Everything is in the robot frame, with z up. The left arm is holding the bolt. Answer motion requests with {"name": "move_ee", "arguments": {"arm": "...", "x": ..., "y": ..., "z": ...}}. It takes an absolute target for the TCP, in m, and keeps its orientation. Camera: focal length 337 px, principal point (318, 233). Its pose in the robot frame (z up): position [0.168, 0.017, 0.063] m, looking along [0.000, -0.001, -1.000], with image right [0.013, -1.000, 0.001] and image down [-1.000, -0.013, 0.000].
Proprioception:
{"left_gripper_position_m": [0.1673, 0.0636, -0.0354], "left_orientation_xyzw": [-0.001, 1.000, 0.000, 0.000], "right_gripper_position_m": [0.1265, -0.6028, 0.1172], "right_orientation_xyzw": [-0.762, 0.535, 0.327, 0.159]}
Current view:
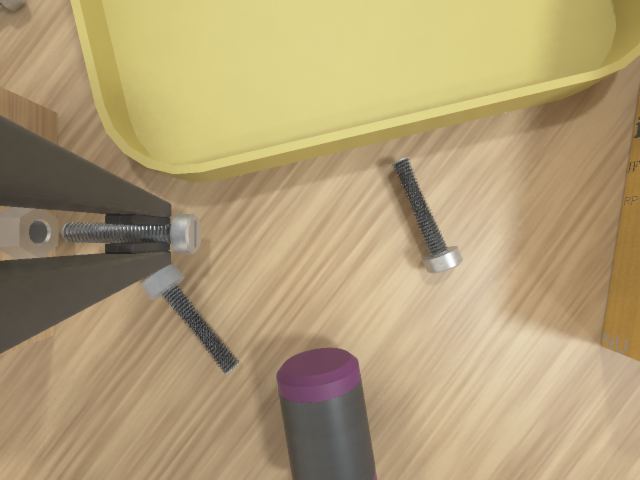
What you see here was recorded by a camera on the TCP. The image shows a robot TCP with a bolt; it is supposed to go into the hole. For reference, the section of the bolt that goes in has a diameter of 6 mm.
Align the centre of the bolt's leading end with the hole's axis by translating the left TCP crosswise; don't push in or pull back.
{"name": "move_ee", "arguments": {"arm": "left", "x": 0.1673, "y": 0.0636, "z": -0.0353}}
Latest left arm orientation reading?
[-0.001, 1.000, 0.000, 0.000]
